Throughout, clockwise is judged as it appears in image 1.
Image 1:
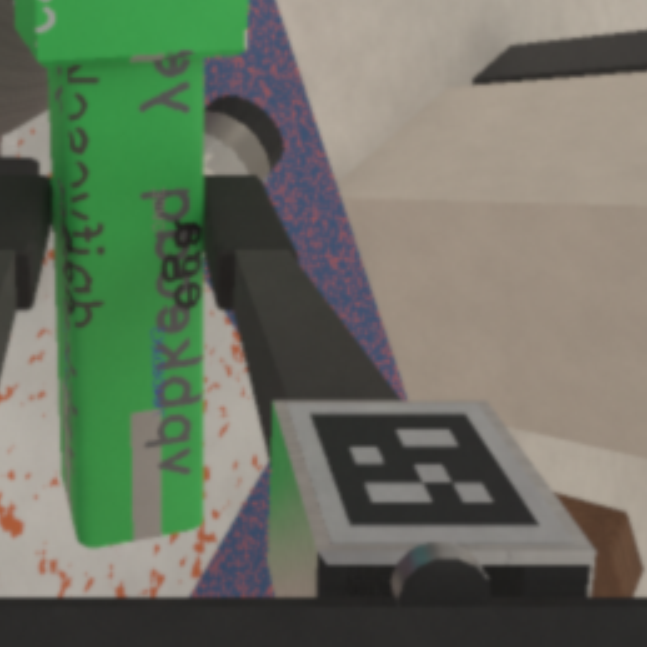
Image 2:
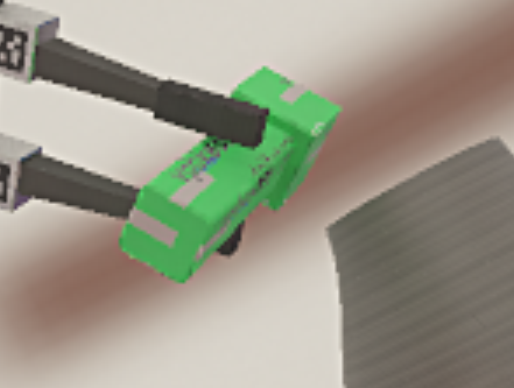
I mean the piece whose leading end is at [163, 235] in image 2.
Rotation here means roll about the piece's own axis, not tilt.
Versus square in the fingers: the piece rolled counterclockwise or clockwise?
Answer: Counterclockwise
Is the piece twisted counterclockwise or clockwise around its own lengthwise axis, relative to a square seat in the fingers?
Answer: Counterclockwise
